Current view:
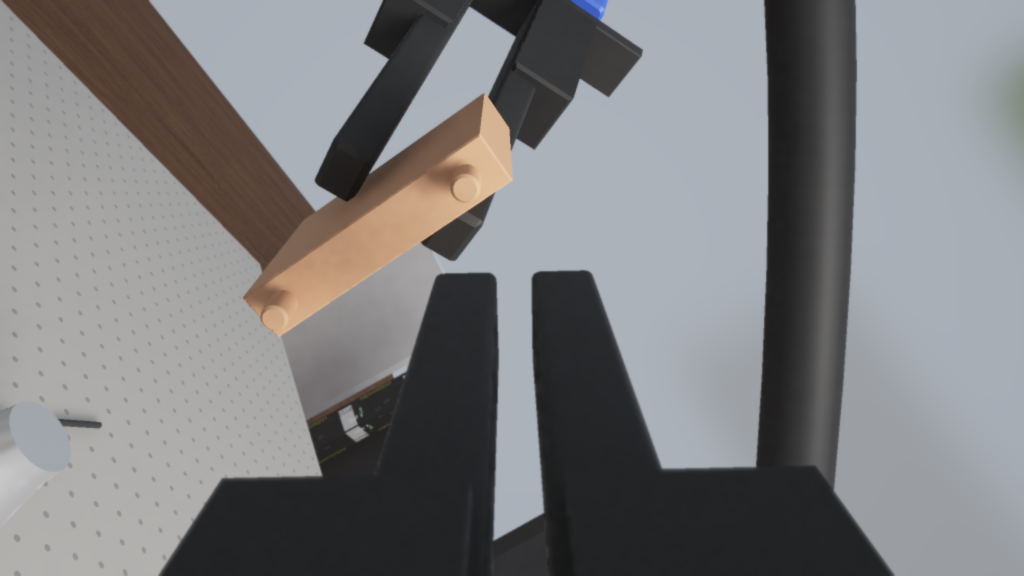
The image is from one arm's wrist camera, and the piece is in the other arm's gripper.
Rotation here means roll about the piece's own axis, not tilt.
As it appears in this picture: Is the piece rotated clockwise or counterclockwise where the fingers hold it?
Clockwise

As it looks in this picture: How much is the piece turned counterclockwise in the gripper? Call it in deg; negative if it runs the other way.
-23.8

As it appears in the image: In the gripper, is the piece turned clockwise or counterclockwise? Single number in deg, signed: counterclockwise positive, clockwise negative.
-23.8

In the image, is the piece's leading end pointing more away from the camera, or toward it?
Toward
